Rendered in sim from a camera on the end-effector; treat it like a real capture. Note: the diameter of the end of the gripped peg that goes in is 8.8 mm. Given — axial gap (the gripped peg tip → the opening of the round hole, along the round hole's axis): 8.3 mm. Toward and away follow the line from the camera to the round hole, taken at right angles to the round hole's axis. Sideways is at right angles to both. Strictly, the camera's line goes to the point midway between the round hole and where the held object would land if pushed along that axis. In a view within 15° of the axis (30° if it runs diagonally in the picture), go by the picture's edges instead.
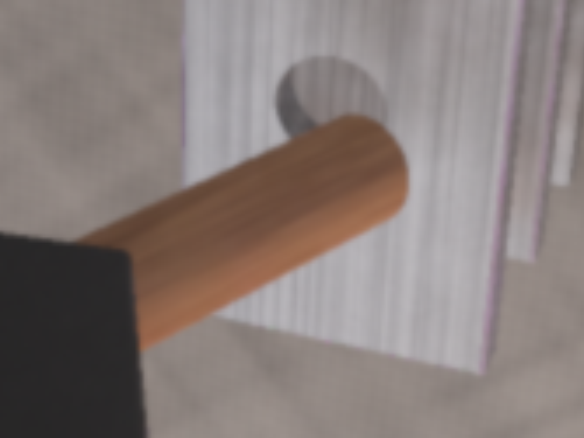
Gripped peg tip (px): [362, 169]
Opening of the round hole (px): [330, 108]
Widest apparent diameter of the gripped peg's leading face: 115 px
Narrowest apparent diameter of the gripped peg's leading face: 87 px
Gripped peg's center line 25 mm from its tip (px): [146, 276]
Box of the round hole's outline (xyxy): [275, 55, 387, 160]
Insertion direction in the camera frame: [0.40, -0.51, 0.76]
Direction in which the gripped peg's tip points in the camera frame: [0.69, -0.33, 0.64]
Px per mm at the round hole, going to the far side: 10.6
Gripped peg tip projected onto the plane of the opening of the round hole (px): [392, 120]
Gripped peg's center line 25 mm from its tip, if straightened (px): [255, 342]
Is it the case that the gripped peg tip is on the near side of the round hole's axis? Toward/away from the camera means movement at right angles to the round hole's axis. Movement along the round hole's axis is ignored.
Yes
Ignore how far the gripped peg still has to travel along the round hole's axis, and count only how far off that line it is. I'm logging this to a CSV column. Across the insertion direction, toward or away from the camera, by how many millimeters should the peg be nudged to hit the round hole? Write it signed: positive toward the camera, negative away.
-2
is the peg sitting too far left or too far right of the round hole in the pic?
too far right
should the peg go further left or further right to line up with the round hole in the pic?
further left
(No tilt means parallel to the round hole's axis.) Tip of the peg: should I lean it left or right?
Left.
